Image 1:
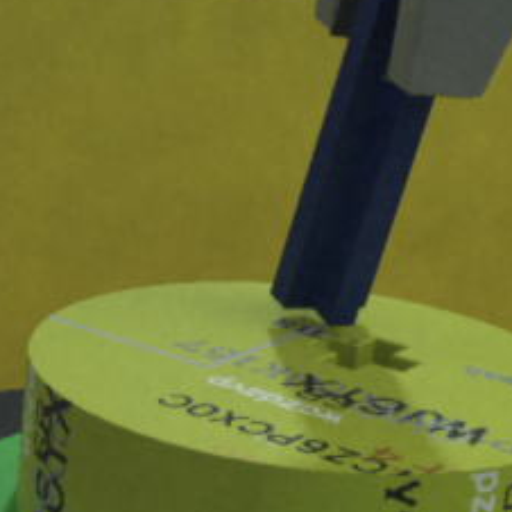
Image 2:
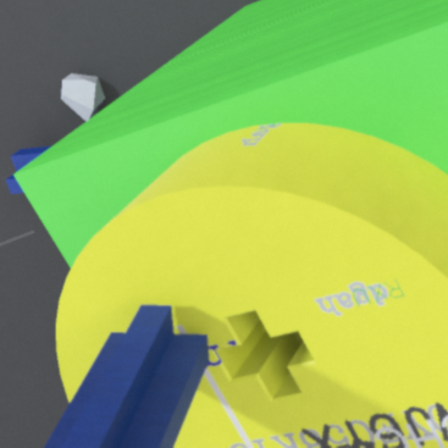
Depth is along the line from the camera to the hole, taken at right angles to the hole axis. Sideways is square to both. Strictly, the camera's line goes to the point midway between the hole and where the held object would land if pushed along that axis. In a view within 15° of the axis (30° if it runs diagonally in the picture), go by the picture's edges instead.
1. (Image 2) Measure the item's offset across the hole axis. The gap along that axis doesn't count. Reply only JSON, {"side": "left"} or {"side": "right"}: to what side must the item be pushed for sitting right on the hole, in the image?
{"side": "right"}
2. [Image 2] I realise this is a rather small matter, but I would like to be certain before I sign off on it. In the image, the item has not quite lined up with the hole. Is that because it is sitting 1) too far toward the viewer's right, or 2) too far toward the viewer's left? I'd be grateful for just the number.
2
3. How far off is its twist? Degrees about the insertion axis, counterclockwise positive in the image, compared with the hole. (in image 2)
-25
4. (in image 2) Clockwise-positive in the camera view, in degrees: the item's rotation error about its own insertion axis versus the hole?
25°
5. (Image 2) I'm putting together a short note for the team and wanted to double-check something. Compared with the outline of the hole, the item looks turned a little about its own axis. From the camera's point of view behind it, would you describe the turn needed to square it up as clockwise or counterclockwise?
Counterclockwise
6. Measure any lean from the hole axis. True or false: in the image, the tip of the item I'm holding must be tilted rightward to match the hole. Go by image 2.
True
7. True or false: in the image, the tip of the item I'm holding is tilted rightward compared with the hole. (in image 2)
False
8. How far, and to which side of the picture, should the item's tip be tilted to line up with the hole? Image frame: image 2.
10° to the right
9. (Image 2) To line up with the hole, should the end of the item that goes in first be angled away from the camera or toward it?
toward
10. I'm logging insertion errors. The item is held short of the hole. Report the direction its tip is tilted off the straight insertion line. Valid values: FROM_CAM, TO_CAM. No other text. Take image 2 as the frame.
FROM_CAM
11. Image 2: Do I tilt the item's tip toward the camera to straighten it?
Yes.
